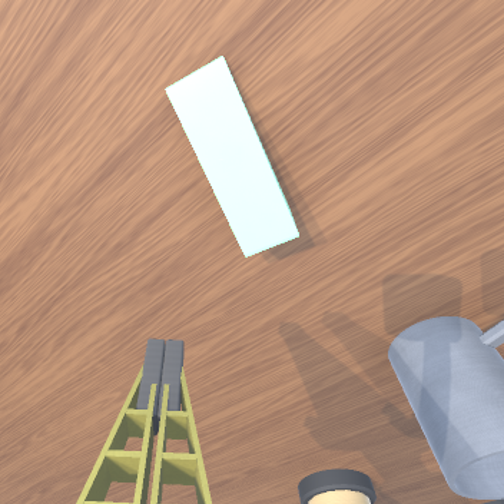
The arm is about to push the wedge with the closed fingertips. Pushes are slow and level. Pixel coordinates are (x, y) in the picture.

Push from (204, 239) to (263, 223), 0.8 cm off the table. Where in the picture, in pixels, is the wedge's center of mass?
(244, 181)

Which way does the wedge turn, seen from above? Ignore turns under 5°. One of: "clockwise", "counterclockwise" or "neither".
counterclockwise
